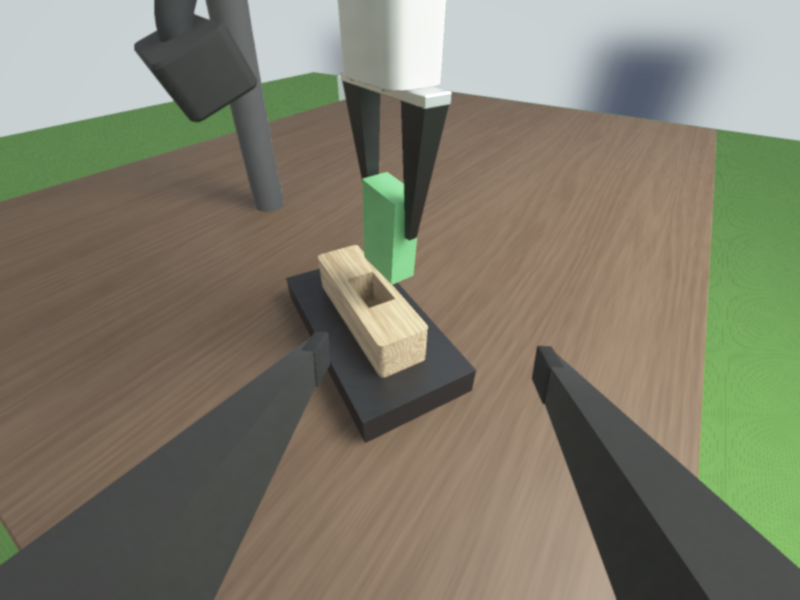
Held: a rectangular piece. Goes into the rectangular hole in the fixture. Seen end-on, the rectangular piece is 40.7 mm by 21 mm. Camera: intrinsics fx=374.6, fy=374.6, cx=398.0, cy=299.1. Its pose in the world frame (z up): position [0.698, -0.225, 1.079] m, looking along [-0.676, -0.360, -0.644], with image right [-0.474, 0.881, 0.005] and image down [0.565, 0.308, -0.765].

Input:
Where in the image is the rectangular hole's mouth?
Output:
(370, 288)

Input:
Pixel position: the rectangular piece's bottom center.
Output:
(387, 265)

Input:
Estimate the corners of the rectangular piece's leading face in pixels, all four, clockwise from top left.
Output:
(363, 256), (384, 248), (413, 275), (391, 284)

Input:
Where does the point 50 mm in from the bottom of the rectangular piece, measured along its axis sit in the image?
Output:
(390, 212)

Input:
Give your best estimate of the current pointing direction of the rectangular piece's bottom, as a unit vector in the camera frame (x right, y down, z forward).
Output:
[-0.05, 0.71, 0.70]

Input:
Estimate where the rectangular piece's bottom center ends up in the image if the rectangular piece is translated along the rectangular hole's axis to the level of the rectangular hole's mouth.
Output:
(388, 290)

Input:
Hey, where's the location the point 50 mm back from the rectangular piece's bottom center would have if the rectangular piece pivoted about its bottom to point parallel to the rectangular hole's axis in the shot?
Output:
(387, 209)

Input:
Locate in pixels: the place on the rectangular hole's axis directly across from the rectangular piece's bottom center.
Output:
(369, 263)

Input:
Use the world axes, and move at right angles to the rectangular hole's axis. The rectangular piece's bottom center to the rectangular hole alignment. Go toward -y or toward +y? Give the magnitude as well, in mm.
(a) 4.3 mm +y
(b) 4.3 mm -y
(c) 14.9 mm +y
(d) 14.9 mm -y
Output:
d

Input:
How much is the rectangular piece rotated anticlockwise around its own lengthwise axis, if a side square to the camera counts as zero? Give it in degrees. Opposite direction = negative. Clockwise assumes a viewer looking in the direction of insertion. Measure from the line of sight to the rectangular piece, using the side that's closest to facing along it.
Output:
+35

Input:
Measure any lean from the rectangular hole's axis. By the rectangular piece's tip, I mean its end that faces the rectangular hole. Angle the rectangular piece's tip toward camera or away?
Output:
toward

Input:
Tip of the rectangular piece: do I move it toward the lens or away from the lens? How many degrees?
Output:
Toward the lens, 5°

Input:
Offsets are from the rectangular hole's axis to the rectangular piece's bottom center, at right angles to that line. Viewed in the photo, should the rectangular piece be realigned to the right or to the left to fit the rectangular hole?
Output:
Left

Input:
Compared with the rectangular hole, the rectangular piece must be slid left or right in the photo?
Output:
Left

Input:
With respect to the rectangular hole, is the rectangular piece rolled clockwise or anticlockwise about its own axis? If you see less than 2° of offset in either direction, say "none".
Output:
anticlockwise

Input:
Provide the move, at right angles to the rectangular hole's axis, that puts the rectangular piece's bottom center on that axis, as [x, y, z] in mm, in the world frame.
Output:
[4.7, -14.9, 0.0]

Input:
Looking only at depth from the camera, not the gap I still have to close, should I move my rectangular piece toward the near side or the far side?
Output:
Toward the far side.

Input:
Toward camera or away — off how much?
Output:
3.8 mm toward the camera.

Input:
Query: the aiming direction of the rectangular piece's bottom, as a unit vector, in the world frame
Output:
[-0.05, -0.08, -1.00]

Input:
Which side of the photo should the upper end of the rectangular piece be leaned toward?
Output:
The left.

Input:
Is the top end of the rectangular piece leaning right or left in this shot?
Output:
Right.

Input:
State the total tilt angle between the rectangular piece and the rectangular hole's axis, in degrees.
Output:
5°
